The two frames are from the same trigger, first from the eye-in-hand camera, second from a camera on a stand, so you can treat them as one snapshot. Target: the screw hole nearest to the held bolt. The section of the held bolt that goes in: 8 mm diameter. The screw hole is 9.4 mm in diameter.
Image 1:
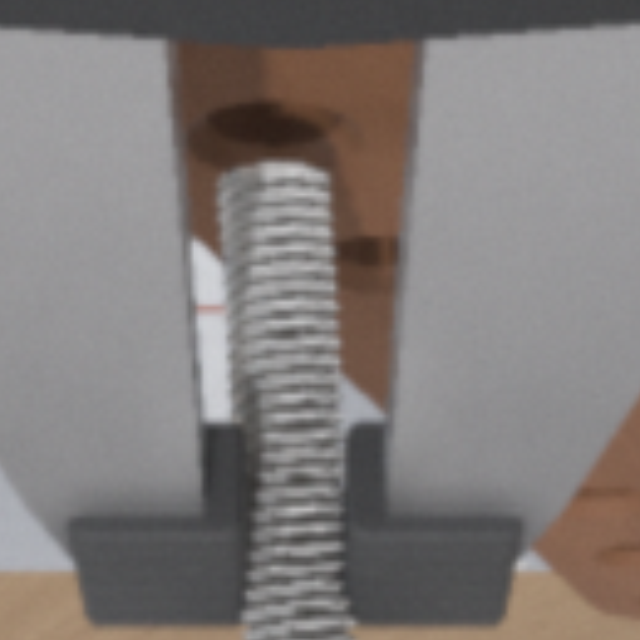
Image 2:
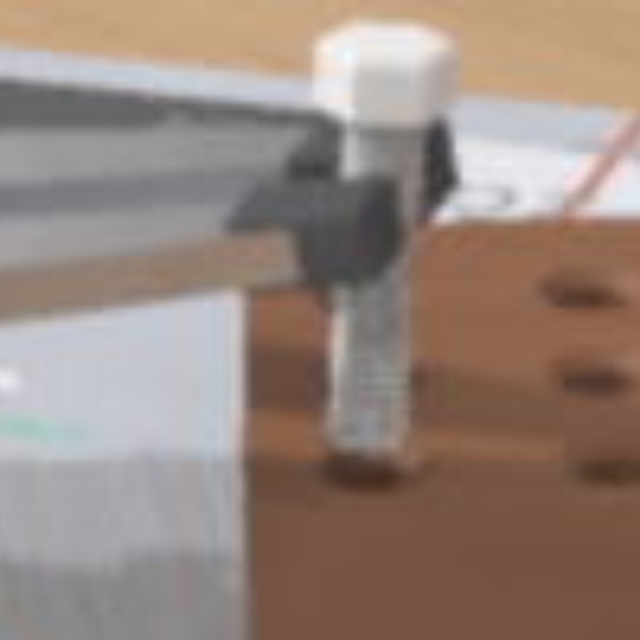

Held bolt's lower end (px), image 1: [273, 181]
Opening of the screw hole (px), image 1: [274, 140]
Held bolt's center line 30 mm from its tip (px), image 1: [297, 611]
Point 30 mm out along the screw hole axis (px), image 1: [273, 561]
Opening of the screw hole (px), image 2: [374, 467]
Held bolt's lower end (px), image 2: [366, 437]
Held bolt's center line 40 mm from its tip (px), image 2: [387, 70]
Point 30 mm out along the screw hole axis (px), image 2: [369, 197]
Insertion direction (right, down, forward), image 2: [0.01, 0.93, 0.38]
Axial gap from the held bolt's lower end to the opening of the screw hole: 3.3 mm
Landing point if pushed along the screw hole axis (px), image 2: [367, 466]
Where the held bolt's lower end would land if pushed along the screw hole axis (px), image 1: [273, 135]

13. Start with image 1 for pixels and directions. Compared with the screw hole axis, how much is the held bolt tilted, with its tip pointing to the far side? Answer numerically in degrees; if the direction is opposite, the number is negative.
-3

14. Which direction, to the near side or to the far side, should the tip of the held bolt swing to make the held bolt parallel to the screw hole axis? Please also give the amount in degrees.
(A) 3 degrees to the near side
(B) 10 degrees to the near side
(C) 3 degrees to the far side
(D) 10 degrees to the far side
C

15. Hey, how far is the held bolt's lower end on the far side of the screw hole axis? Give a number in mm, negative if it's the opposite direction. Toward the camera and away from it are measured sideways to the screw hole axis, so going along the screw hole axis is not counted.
-0.8

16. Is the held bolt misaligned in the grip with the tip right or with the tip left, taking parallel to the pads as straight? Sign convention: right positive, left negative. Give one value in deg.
-3

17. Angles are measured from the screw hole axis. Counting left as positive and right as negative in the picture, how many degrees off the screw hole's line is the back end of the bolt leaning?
-3°

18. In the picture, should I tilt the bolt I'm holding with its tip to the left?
No
